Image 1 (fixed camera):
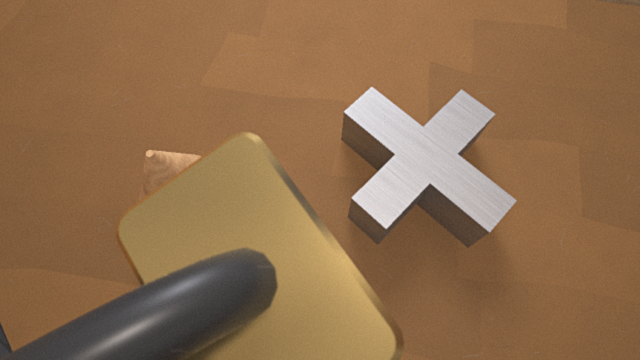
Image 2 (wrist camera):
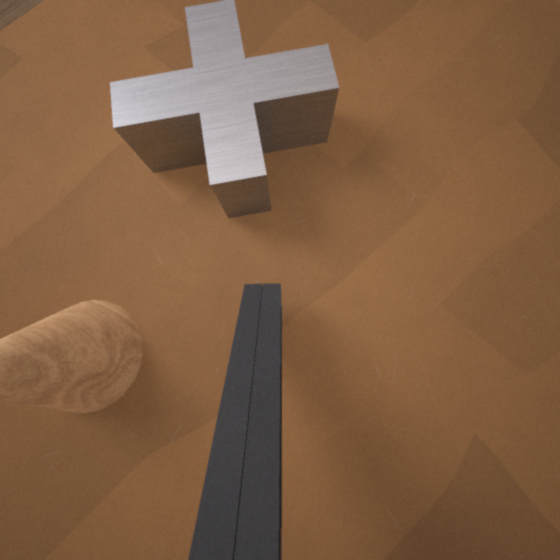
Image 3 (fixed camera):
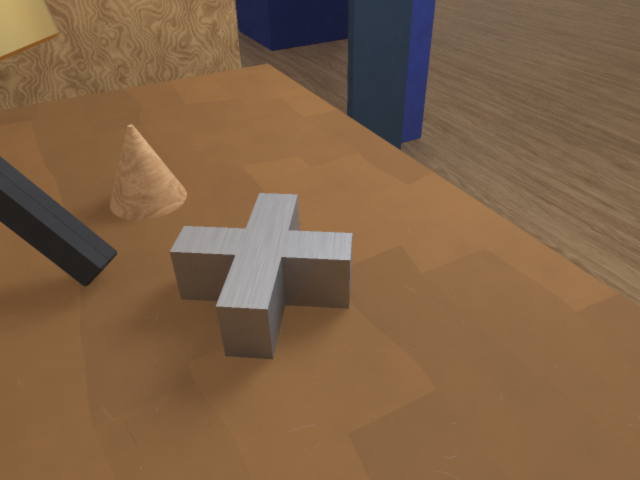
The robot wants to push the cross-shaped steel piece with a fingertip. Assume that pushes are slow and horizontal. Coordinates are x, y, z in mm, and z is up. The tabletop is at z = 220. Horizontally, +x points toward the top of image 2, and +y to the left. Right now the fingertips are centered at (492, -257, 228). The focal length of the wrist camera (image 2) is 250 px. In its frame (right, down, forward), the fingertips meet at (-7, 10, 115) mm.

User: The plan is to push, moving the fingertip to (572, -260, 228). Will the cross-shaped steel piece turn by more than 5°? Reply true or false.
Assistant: true

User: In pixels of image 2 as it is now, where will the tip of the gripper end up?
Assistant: (272, 145)

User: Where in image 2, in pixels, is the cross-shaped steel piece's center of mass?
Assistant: (231, 115)

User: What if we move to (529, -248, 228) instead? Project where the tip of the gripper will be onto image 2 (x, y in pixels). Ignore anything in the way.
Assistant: (246, 226)
